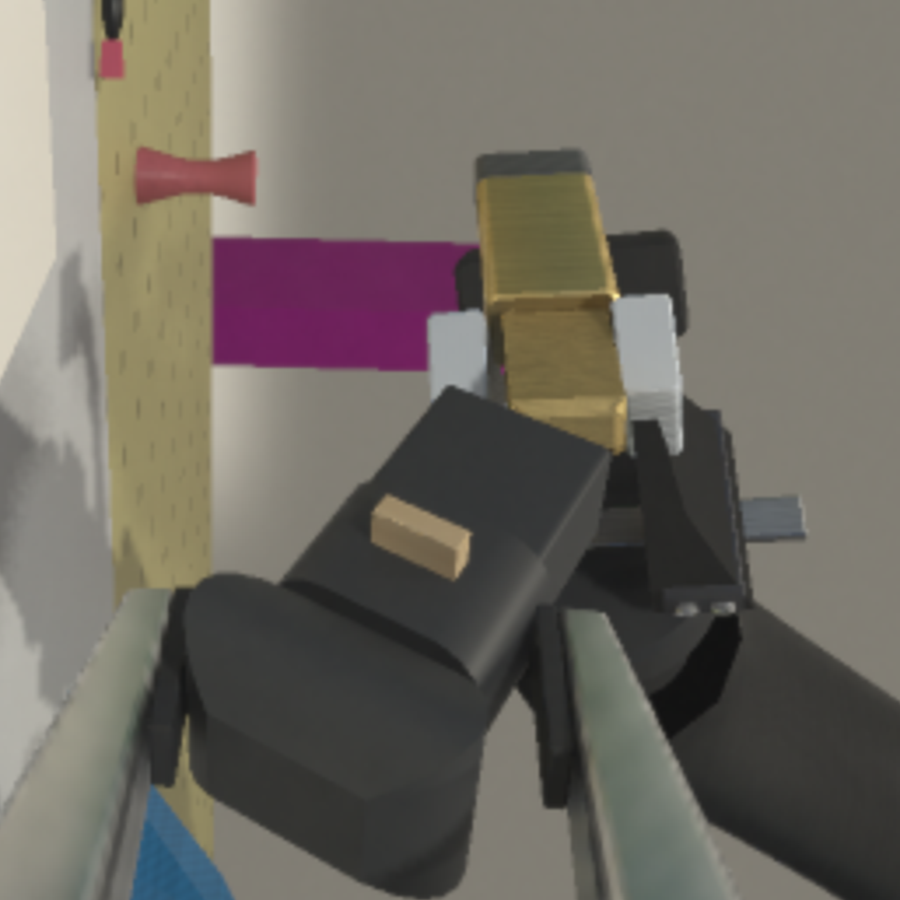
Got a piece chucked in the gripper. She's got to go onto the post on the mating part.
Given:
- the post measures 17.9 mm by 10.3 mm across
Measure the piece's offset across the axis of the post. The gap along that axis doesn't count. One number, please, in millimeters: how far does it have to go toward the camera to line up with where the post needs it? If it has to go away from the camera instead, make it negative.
-25.2 mm
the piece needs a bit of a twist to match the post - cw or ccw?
ccw
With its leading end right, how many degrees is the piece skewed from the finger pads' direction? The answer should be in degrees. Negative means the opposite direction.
28
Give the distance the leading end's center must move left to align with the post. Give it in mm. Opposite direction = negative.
-7.1
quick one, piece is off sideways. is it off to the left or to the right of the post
to the left
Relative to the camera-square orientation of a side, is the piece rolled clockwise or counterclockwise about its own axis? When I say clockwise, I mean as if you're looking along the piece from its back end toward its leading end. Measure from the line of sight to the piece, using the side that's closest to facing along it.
Counterclockwise
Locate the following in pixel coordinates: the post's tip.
(569, 433)
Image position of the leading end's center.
(521, 458)
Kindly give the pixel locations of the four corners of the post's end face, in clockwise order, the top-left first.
(513, 410), (625, 406), (624, 455), (514, 459)
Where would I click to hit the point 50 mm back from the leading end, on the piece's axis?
(321, 743)
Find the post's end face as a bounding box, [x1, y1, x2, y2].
[513, 406, 625, 459]
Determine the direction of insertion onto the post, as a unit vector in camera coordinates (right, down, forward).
[0.06, -0.48, 0.88]
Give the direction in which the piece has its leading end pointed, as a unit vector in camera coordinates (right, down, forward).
[0.52, -0.47, 0.72]
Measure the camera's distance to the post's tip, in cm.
24.3 cm
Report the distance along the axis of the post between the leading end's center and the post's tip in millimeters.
36.0 mm
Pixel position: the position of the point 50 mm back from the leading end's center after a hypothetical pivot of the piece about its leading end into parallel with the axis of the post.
(555, 779)
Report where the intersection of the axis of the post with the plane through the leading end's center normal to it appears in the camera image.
(594, 599)
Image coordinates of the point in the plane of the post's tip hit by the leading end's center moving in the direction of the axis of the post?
(505, 303)
